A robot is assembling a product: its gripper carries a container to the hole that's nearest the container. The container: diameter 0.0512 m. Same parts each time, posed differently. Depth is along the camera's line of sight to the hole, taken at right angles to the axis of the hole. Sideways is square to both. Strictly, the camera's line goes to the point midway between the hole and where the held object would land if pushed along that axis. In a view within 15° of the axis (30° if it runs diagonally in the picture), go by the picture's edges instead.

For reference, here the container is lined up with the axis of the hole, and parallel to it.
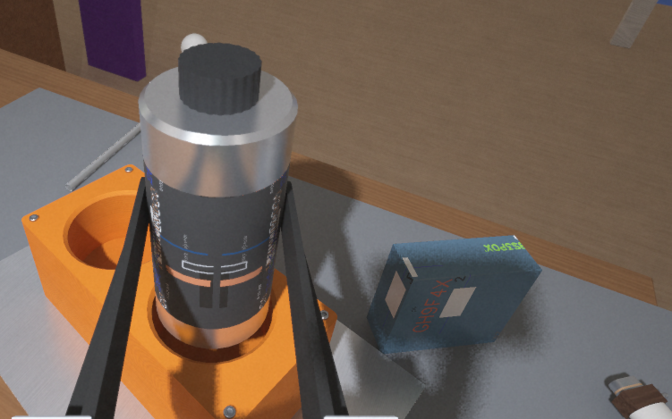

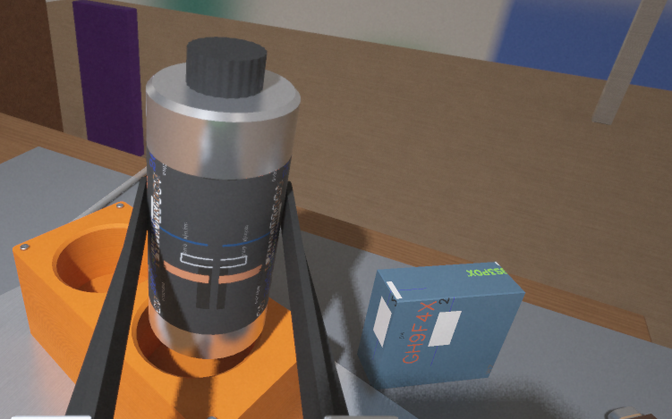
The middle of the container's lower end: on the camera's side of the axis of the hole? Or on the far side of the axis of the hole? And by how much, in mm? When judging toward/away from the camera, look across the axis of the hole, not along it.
5.2 mm to the camera's side
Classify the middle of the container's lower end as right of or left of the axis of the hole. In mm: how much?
4.3 mm right
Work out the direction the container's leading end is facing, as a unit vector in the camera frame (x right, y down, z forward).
[-0.09, 0.86, 0.51]

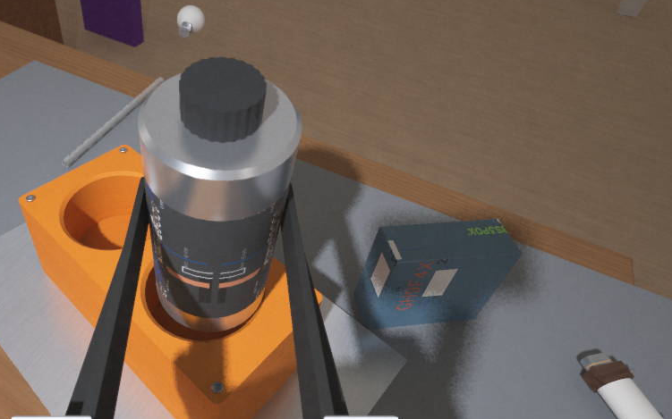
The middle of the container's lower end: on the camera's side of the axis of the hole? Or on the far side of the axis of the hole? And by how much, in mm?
0.6 mm to the camera's side
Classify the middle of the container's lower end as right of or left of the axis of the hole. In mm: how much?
3.5 mm right
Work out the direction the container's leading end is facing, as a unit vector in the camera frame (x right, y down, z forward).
[-0.08, 0.66, 0.75]

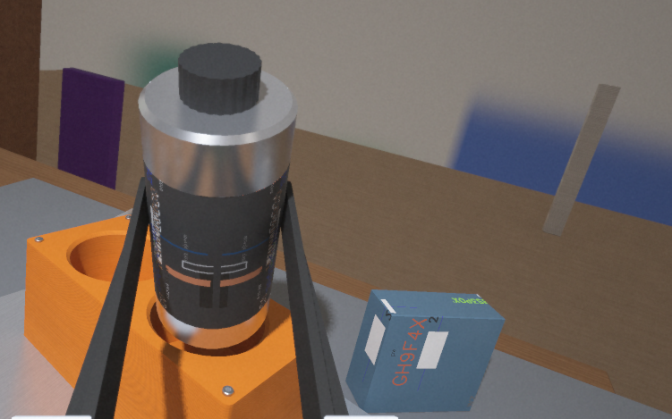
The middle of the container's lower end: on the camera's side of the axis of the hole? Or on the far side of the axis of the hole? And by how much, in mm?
9.0 mm to the camera's side
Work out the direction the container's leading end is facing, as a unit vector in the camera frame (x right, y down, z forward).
[-0.06, 0.78, 0.62]

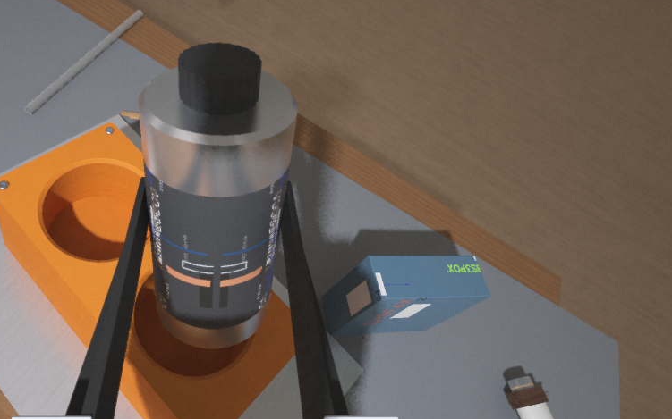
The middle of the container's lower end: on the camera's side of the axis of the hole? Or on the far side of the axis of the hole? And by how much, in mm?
5.7 mm to the far side
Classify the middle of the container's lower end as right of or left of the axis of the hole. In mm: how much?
4.2 mm right
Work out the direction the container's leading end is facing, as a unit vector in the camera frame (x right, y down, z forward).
[-0.06, 0.78, 0.62]

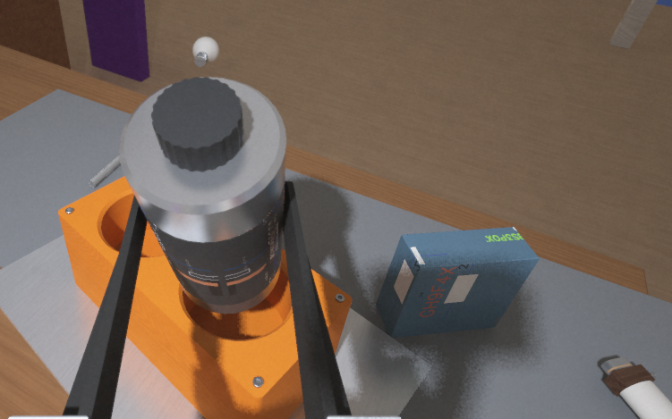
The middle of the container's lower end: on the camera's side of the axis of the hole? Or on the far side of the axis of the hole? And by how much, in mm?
3.7 mm to the far side
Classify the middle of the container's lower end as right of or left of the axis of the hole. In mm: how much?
5.5 mm left
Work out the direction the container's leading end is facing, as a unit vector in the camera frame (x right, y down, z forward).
[0.05, 0.52, 0.85]

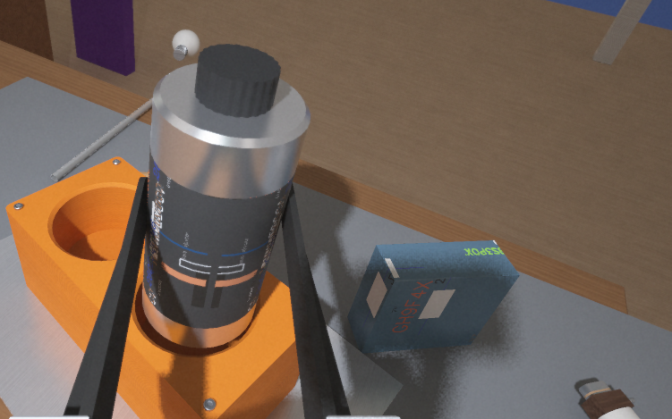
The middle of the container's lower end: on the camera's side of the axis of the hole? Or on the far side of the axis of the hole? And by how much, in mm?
2.2 mm to the camera's side
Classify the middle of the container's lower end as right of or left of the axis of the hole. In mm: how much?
1.3 mm right
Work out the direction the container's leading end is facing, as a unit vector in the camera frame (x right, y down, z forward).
[-0.16, 0.77, 0.61]

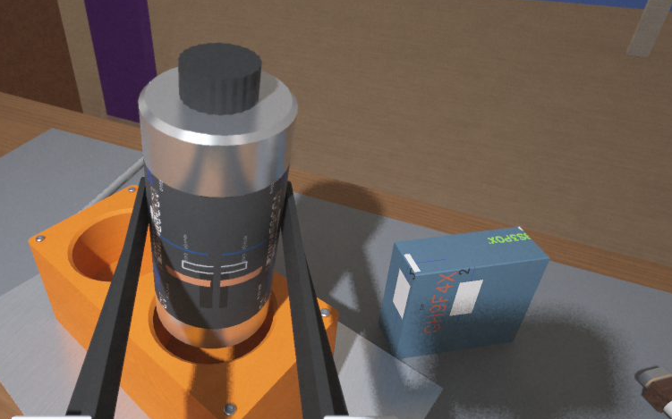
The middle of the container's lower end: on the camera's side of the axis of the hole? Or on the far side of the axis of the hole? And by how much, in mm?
0.2 mm to the far side
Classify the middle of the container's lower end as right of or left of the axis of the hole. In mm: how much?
0.2 mm right
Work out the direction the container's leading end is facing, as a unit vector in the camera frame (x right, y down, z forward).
[-0.06, 0.78, 0.62]
